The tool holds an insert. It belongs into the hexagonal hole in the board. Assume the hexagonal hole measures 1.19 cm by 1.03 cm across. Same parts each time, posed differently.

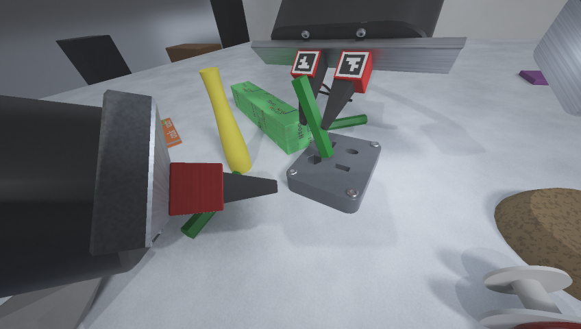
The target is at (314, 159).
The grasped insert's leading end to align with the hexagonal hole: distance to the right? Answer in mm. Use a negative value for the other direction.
-9.5
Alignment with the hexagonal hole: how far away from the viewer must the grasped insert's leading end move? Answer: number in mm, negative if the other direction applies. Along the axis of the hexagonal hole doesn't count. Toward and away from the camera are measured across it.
4.2
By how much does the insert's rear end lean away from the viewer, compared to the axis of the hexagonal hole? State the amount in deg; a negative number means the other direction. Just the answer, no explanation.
6
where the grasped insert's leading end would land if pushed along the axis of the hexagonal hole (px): (326, 162)

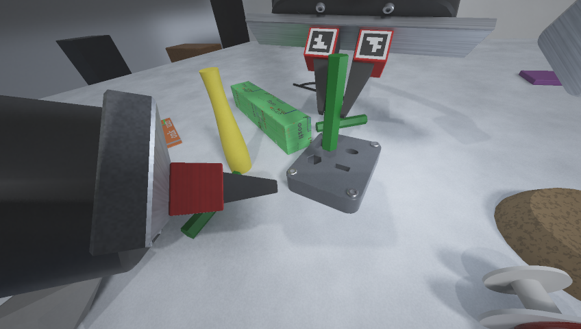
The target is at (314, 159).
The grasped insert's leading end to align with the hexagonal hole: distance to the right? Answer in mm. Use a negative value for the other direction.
-10.4
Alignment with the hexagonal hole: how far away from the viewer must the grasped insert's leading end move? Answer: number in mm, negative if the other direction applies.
7.4
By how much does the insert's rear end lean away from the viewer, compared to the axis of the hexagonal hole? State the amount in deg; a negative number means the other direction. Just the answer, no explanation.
2
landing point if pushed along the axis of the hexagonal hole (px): (328, 165)
